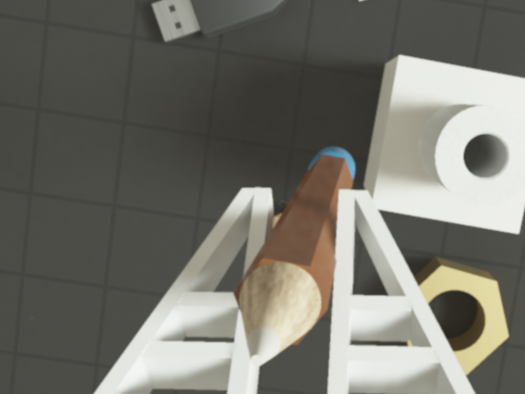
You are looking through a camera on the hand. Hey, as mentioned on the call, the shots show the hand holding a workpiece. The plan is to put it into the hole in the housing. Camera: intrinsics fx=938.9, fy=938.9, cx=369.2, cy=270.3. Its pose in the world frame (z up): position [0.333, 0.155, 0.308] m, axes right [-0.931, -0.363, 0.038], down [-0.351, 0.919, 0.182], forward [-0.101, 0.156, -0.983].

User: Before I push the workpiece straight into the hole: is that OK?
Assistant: Not yet. Swing the workpiece's tail end 3° to the right and 2° toward the top of the picture, pivoting on its leading end. Move the workpiece 3.28 cm to the right and 0.21 cm toward the top of the picture. Then slide it straight in.
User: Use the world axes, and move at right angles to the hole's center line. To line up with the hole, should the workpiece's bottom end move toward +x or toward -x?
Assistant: -x
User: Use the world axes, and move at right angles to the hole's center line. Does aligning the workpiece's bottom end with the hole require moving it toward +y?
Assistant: no
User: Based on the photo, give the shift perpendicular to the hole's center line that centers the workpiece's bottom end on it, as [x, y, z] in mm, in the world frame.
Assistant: [-29.8, -13.9, 0.0]
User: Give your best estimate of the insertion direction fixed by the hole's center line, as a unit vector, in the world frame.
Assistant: [0.00, 0.00, -1.00]
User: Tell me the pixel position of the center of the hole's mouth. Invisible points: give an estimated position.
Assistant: x=485, y=156
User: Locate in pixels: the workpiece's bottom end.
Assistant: x=333, y=168
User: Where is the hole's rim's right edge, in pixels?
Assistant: x=507, y=156
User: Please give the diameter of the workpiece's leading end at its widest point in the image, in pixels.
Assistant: 34 px
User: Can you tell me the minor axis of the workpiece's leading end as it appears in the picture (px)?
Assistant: 33 px
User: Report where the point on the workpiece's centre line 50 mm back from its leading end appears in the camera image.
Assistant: x=318, y=205
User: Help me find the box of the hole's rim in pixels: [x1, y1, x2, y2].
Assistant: [463, 133, 507, 178]
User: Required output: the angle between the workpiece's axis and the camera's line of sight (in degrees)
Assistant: 7°
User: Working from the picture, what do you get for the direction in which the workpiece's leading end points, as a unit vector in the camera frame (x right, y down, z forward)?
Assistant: [0.01, -0.22, 0.97]
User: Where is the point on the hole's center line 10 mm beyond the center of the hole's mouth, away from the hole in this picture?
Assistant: x=493, y=159
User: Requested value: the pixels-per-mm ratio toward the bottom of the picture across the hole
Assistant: 4.7
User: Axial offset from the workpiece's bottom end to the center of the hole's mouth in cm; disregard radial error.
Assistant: Unclear when looking along the axis: probably 0.00 to 1.10 cm. A look from the side would settle it.
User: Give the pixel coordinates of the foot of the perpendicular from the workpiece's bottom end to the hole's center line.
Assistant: x=489, y=157
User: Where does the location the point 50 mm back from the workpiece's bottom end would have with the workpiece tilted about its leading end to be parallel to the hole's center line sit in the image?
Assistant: x=333, y=191
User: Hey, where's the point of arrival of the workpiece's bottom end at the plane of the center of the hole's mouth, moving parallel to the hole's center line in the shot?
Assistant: x=333, y=166
